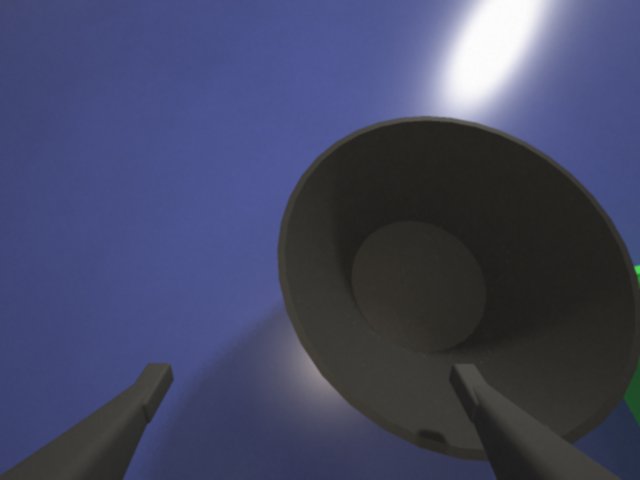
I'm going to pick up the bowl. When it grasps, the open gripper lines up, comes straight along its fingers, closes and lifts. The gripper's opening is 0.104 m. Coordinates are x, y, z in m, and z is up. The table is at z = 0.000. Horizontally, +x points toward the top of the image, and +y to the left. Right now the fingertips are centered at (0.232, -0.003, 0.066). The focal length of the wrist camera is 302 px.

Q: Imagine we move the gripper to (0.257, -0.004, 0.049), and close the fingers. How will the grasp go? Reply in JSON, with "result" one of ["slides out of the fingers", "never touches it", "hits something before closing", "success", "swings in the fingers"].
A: {"result": "swings in the fingers"}

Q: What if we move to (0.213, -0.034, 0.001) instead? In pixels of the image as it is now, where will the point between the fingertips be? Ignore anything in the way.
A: (369, 412)

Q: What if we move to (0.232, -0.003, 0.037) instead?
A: (312, 372)

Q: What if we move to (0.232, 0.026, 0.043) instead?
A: (247, 372)

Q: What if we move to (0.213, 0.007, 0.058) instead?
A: (286, 429)

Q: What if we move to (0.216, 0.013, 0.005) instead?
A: (281, 405)

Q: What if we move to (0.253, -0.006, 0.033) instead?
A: (317, 327)

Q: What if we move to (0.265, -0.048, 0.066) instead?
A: (420, 288)

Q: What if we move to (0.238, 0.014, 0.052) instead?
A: (272, 357)
